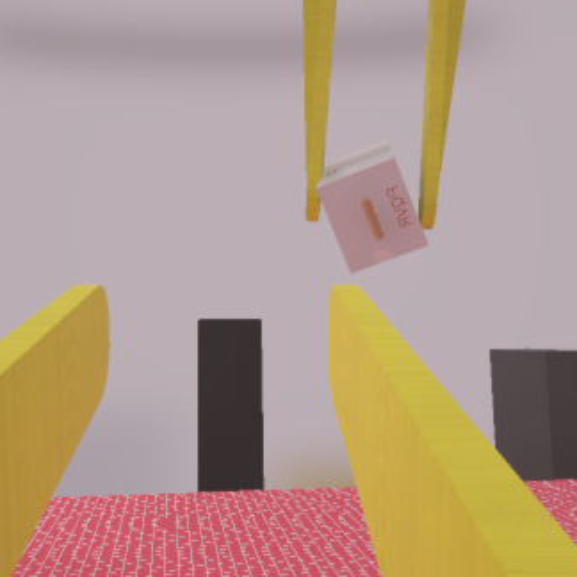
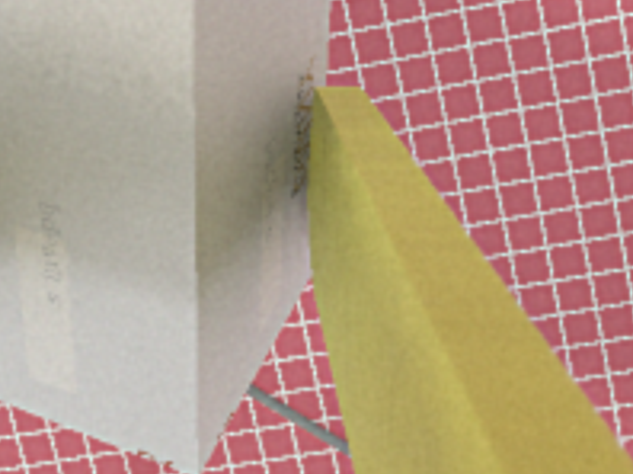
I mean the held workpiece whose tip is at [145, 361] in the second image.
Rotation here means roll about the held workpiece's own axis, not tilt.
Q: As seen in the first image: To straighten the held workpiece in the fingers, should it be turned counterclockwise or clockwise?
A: clockwise

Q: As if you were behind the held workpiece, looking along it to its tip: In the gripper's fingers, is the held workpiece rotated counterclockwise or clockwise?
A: clockwise

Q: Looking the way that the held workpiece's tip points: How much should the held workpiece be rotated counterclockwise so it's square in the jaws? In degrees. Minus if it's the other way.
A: 25
